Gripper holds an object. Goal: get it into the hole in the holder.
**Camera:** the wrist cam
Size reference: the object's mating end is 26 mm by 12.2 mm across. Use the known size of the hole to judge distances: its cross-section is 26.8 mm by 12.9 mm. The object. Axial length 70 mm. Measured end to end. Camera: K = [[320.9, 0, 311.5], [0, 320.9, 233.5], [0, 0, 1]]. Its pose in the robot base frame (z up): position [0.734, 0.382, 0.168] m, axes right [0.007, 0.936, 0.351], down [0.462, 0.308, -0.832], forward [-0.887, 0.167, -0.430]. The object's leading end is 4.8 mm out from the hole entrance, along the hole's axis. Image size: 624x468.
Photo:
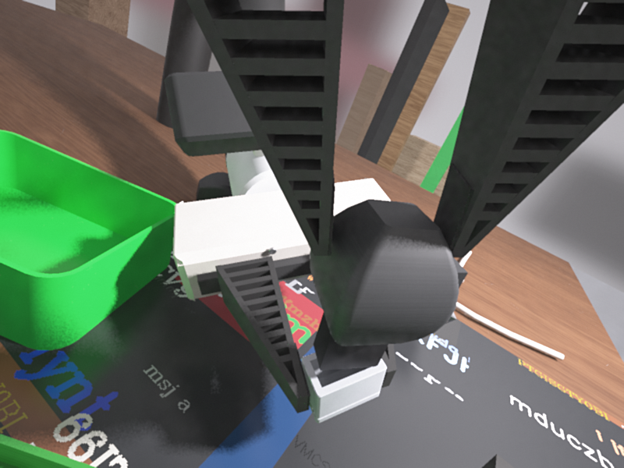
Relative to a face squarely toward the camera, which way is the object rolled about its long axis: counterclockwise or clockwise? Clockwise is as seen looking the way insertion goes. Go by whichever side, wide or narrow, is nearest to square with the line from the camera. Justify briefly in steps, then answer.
Across its tip, its midline runs from (317, 358) to (370, 355)
Square to the camera, that would run from (318, 343) to (371, 370)
So it's rolled about 36° counterclockwise
So: Counterclockwise
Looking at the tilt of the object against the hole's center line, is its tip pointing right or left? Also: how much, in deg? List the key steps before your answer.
Tip at (344, 356)
50 mm back along its center line: (381, 264)
If it were straight, that would be at (355, 273)
The difference has a component of 25.8 px right
At about 2.98 px/mm, that's 25.8 / 2.98 = 8.7 mm
Its back end leans asin(8.7 / 50) = 10° that way, so its tip points left
So: Left, 10°
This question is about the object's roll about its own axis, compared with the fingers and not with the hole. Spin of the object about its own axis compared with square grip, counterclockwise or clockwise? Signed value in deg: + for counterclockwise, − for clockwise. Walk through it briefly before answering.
Across its tip, its midline runs from (317, 358) to (370, 355)
Square in the fingers, that would run from (316, 352) to (372, 360)
So it's rolled about 13° counterclockwise
So: 13
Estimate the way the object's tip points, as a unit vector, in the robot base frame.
[-0.06, 0.15, -0.99]
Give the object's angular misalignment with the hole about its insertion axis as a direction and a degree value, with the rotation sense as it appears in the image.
clockwise 11 deg
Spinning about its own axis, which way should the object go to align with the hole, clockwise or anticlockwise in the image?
It should go anticlockwise.
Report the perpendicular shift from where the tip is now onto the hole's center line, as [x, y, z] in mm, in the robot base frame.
[0.0, 0.0, 0.0]
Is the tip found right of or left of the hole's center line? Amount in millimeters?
0.0 mm
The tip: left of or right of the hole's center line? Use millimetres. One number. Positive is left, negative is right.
0.0
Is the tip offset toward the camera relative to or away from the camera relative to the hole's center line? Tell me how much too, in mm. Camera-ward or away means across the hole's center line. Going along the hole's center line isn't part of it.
0.0 mm
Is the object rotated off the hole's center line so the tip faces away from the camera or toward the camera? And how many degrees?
Toward, 9°
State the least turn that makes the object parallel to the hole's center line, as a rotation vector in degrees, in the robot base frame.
[11, 7, 0]
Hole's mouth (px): (343, 362)
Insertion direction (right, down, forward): [-0.01, 0.79, 0.61]
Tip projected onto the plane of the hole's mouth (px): (343, 362)
